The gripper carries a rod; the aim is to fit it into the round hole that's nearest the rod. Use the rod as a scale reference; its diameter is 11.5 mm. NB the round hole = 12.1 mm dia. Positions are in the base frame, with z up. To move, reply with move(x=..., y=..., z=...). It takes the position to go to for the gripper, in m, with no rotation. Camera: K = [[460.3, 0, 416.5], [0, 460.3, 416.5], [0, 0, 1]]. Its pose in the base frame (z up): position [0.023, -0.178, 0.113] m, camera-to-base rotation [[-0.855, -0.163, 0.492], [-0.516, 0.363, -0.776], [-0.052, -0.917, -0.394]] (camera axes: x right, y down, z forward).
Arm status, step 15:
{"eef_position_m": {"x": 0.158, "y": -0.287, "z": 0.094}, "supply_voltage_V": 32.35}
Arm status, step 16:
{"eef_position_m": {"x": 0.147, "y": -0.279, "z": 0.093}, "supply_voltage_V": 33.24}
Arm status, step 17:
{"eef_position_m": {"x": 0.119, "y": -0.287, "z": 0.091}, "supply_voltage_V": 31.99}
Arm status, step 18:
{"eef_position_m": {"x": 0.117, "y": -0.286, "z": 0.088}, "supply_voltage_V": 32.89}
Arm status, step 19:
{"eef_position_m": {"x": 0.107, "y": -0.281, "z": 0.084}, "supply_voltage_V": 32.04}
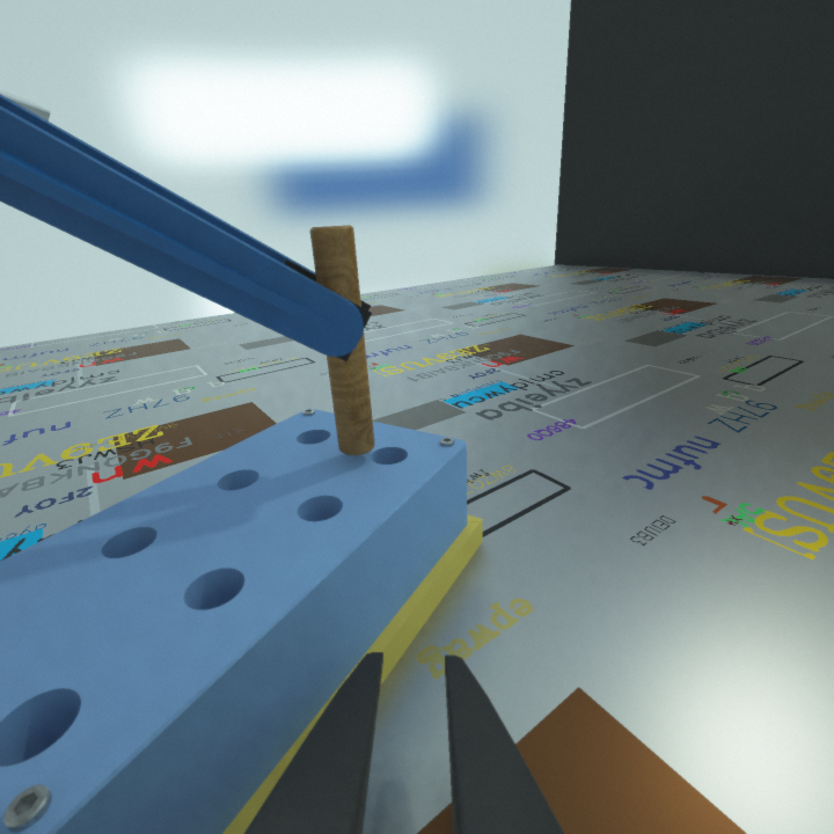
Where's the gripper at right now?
{"x": 0.107, "y": -0.281, "z": 0.084}
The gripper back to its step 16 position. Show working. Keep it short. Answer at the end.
Now at {"x": 0.107, "y": -0.281, "z": 0.084}
Move by {"x": 0.040, "y": 0.002, "z": 0.009}
x: 0.107 + 0.040 = 0.147
y: -0.281 + 0.002 = -0.279
z: 0.084 + 0.009 = 0.093
Answer: move(x=0.147, y=-0.279, z=0.093)
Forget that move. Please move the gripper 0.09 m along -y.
move(x=0.107, y=-0.371, z=0.084)
